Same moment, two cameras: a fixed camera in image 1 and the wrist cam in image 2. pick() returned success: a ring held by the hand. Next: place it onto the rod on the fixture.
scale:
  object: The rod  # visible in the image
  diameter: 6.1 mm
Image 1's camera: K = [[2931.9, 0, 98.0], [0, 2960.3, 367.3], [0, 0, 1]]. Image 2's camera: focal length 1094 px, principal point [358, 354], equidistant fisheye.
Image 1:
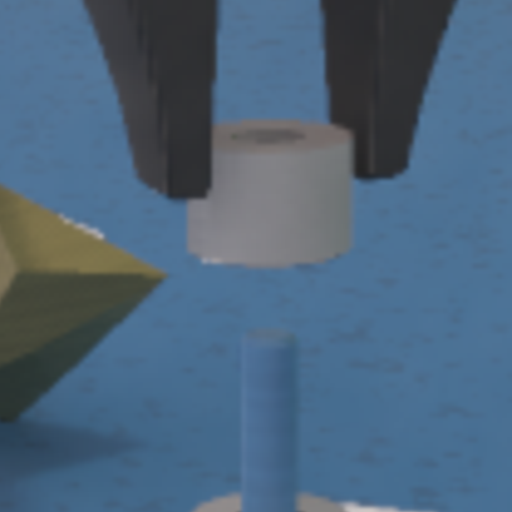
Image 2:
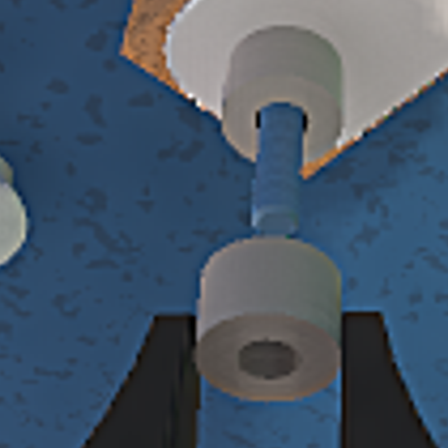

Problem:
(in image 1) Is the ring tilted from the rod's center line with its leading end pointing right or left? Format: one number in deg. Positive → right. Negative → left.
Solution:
0

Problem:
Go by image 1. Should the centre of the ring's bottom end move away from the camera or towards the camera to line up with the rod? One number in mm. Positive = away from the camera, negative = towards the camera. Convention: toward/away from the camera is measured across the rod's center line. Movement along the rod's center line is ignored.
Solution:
0.5
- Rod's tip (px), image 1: [268, 333]
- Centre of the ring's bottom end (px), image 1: [268, 248]
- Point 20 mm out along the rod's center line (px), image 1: [267, 144]
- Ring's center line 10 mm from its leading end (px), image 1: [268, 152]
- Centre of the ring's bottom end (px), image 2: [271, 282]
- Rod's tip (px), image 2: [275, 225]
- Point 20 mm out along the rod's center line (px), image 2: [268, 350]
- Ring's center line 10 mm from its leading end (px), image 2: [268, 347]
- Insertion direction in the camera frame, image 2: [-0.01, -0.80, 0.60]
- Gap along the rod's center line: 9.3 mm
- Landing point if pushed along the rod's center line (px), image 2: [274, 227]
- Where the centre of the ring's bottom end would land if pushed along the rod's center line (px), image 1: [269, 335]
